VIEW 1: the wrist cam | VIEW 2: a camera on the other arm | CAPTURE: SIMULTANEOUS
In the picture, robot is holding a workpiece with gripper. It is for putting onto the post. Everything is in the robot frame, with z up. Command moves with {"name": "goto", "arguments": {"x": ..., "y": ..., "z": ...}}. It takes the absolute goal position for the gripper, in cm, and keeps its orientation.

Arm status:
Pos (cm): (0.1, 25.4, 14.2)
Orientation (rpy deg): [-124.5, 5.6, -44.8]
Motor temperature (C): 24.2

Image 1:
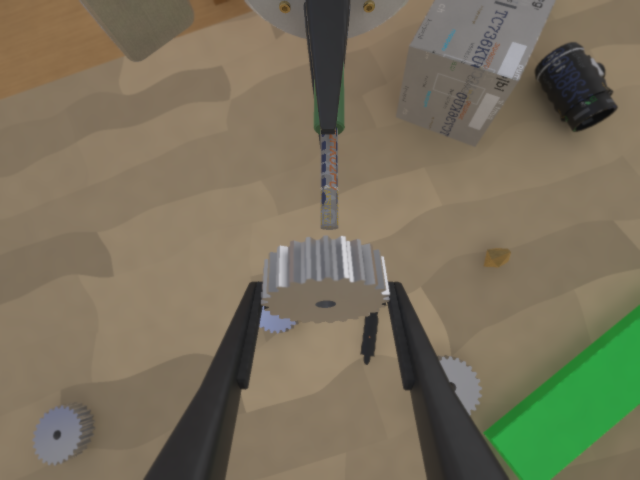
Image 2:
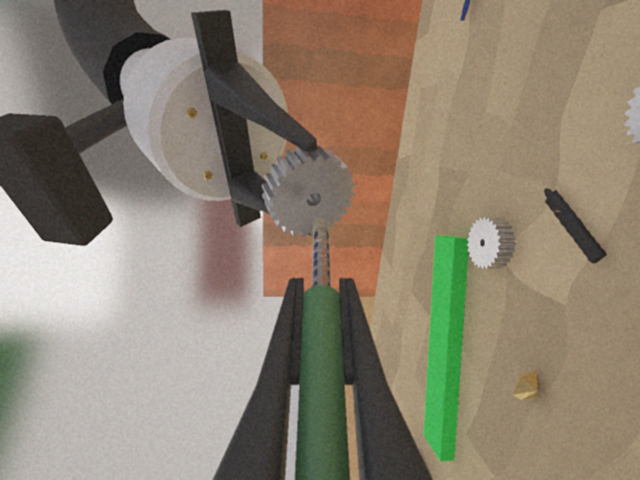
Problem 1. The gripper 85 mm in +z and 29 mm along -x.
{"name": "goto", "arguments": {"x": -2.8, "y": 25.4, "z": 22.7}}
